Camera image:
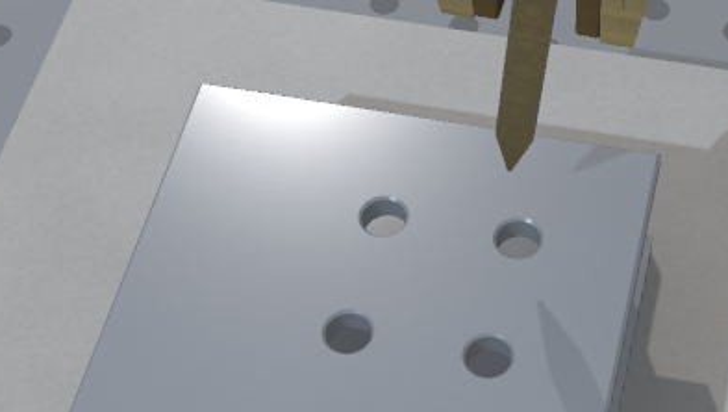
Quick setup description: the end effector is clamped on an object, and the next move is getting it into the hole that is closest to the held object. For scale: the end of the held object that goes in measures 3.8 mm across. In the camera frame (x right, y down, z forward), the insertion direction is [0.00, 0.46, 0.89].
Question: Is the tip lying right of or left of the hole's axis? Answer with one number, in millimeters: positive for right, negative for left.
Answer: -0.6
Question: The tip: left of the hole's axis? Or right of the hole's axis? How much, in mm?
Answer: 0.6 mm left
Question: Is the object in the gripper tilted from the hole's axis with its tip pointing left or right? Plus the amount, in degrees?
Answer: 7° left
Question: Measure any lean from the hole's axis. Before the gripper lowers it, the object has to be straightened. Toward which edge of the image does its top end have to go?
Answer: Left
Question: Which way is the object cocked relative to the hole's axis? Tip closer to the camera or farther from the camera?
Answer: farther
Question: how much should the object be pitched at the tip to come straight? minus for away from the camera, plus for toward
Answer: +2°
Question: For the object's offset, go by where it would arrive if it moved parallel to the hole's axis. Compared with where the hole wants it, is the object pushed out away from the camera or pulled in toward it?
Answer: Pushed out
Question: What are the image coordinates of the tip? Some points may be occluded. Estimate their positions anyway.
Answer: x=509, y=169
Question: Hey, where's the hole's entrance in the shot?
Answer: x=518, y=238
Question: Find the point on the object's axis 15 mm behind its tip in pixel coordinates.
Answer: x=524, y=69
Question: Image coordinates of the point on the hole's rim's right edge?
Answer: x=541, y=237
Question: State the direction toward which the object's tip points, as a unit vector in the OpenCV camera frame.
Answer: [-0.12, 0.43, 0.89]
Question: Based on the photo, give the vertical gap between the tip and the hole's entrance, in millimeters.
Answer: 8.4
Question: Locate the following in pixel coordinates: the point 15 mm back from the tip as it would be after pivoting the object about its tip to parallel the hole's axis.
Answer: x=504, y=64
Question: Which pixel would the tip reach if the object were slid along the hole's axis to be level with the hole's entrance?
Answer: x=511, y=219
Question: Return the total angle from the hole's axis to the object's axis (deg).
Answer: 7
